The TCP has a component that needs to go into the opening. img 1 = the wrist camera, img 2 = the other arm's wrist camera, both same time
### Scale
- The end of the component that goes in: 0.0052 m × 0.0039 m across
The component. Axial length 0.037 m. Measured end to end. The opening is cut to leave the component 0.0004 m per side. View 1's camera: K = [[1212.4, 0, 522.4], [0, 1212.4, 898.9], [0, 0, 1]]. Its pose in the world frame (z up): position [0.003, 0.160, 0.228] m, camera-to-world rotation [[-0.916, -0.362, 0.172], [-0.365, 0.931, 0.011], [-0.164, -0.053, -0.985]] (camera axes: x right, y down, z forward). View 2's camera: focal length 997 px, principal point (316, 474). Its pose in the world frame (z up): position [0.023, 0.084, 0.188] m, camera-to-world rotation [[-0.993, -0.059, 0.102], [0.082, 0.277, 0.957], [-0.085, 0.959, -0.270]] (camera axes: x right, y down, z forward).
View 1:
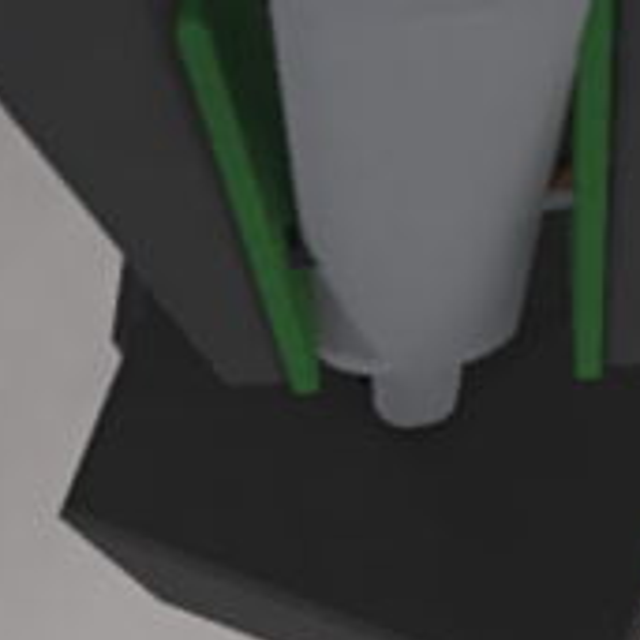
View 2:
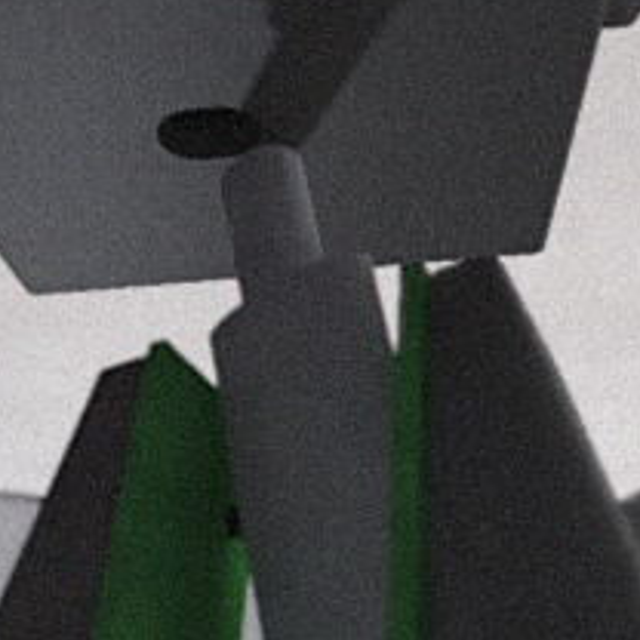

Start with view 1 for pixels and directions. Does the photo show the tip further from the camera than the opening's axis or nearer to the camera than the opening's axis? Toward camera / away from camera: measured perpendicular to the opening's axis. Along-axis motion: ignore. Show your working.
View 1: tip at (414, 395), opening at (393, 357)
View 2: tip at (259, 171), opening at (209, 134)
Let g be the gap along the axis, d the offset away from view 1's camera, and s the offset to the right in view 1
s ≈ 0.6 mm
In view 1 it looks -2.5 mm out along the axis: 0.45 g + 0.89 d - 0.01 s = -2.5
In view 2 it looks 2.0 mm out along the axis: 0.8 g - 0.41 d - 0.44 s = 2.0
Solving: g = 1.1 mm, d = -3.4 mm
=> nearer
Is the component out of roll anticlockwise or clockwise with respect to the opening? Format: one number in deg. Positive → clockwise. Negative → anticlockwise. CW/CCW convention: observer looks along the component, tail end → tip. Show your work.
Across its tip, its midline runs from (374, 402) to (454, 389)
Matched to the opening, that would run from (376, 378) to (452, 412)
So it's rolled about 33° anticlockwise
=> -33
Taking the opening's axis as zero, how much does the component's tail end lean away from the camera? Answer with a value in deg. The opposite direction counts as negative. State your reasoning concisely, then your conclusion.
Tip at (414, 395)
30 mm back along its center line: (431, 81)
If it were straight, that would be at (319, 46)
The difference has a component of 59.0 px nearer to the camera
At about 25.51 px/mm, that's 59.0 / 25.51 = 2.3 mm
Its tail end leans asin(2.3 / 30) = 4° that way, so its tip points further from the camera
=> -4
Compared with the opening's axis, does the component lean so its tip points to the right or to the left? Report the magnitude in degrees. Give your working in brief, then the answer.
Tip at (414, 395)
30 mm back along its center line: (431, 81)
If it were straight, that would be at (319, 46)
The difference has a component of 97.8 px to the right
At about 26.22 px/mm, that's 97.8 / 26.22 = 3.7 mm
Its tail end leans asin(3.7 / 30) = 7° that way, so its tip points to the left
=> 7° left
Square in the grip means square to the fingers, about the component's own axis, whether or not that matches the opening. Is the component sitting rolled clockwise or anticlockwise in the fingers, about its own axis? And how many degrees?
9° anticlockwise
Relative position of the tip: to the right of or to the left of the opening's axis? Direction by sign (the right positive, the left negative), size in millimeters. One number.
+0.6
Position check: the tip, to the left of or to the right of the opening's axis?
right
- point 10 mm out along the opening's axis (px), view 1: (368, 271)
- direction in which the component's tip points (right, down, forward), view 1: [-0.11, -0.01, 0.99]
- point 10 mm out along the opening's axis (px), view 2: (211, 293)
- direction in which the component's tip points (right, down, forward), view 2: [-0.19, -0.93, 0.33]
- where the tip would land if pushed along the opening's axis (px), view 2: (259, 154)
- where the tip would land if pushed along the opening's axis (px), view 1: (417, 403)
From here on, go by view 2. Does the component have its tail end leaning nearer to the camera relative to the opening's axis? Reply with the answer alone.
yes
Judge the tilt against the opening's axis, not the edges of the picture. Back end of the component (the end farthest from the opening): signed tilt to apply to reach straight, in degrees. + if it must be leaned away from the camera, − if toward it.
2°
